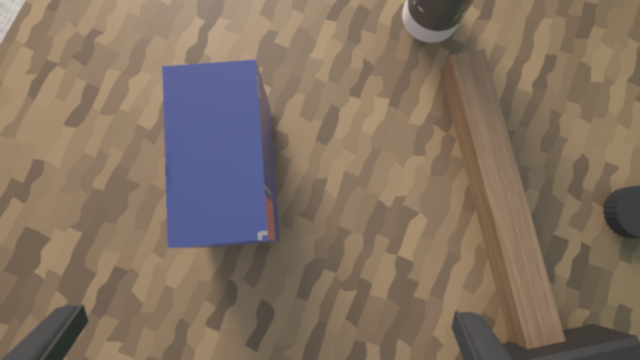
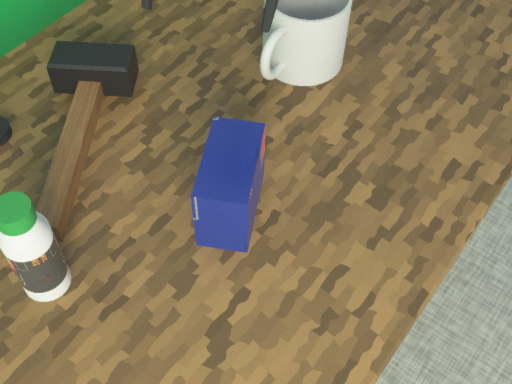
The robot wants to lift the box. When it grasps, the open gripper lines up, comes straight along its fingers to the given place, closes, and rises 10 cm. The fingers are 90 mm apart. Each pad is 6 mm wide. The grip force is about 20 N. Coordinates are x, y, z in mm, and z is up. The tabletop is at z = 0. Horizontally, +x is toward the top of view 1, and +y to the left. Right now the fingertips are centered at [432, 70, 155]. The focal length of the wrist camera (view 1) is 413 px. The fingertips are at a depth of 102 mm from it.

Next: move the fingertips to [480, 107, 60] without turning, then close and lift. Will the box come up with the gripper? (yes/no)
yes

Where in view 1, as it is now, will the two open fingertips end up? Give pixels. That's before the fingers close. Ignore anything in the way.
[123, 180] and [307, 184]

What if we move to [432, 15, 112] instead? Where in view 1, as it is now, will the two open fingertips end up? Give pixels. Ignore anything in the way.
[310, 292] and [565, 297]

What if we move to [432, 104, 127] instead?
[24, 298] and [313, 303]

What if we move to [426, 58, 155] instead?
[132, 336] and [501, 342]
